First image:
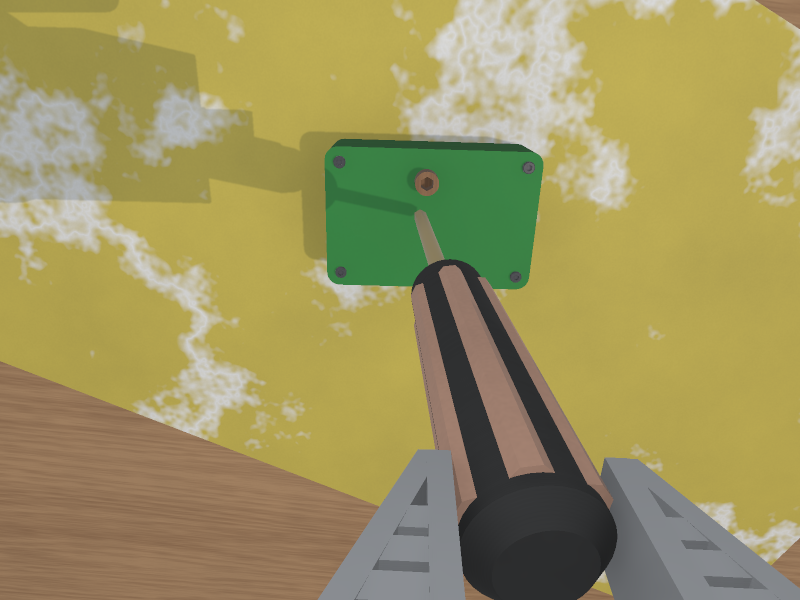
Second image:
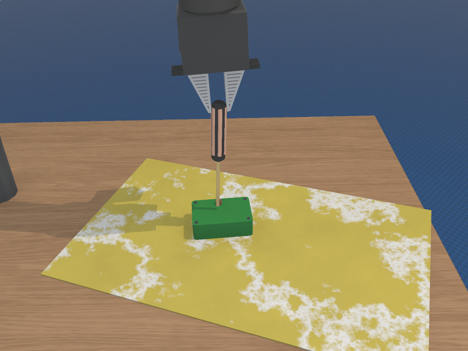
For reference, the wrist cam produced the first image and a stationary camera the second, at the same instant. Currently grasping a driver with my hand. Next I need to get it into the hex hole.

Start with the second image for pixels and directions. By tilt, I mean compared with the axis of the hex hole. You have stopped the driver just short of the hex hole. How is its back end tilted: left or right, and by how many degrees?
Right, 3°

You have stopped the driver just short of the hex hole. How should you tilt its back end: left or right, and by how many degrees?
Left, 3°

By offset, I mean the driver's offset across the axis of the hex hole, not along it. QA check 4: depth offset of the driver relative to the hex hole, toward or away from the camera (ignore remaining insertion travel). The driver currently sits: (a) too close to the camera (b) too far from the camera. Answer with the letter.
a

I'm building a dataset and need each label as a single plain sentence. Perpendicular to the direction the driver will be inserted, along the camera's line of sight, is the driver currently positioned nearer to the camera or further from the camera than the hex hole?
It is positioned nearer to the camera.

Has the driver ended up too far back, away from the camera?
No

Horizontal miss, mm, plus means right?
-1.7 mm

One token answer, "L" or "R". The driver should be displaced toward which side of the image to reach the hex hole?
R

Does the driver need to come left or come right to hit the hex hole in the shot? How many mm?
Right, 1.7 mm
